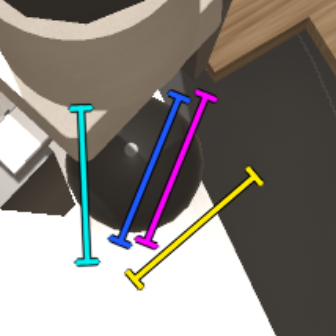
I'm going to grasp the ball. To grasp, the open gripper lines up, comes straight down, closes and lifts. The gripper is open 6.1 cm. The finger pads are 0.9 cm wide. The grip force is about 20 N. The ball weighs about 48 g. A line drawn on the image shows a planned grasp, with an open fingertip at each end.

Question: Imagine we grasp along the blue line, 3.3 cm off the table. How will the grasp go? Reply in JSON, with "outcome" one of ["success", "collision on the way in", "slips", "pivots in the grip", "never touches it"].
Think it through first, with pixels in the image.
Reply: Open fingertips: (120, 241) and (179, 96)
Way in: clear.
The fingers overlap it by 2.0 cm from their tips.
Width at the pads: 5.0 cm
Once gripped, the pads press on it about 15° from head-on.
Weight: about 48 g
Center of mass: (134, 163), 0.7 cm horizontally from the middle of where it's gripped
The pads can hold that.
Answer: {"outcome": "success"}
